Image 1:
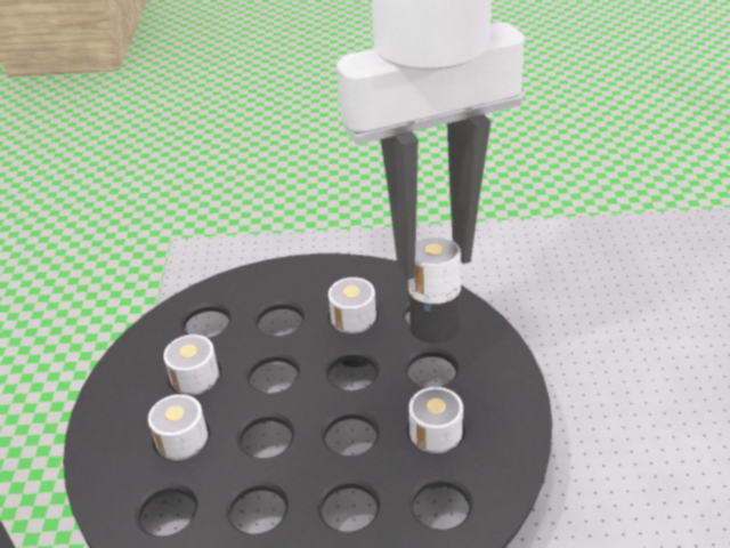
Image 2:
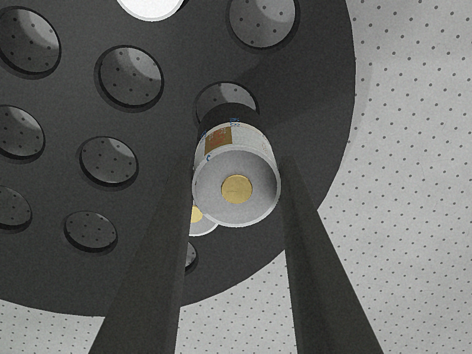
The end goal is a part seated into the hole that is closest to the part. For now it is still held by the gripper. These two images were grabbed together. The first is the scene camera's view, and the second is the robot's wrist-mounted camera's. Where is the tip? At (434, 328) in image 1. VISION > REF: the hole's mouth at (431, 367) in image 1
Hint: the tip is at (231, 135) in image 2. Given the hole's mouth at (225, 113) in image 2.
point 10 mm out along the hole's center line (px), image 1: (431, 357)
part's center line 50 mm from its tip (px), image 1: (434, 265)
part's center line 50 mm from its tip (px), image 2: (235, 176)
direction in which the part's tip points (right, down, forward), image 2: [-0.04, -0.40, 0.92]
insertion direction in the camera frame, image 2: [0.00, -0.50, 0.86]
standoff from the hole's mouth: 34 mm
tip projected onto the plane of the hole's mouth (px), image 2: (232, 109)
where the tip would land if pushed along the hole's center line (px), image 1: (434, 363)
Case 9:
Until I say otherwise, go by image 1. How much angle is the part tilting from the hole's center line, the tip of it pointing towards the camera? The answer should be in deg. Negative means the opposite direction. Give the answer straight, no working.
7
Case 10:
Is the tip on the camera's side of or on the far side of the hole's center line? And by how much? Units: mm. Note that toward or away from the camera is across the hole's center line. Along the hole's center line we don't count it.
far side, 4 mm
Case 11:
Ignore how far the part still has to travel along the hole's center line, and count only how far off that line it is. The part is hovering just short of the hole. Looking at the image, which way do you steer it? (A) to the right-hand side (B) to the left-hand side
B
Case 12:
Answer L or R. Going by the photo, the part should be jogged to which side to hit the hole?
L
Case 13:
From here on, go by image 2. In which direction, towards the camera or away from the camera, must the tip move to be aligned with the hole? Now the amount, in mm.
away, 3 mm
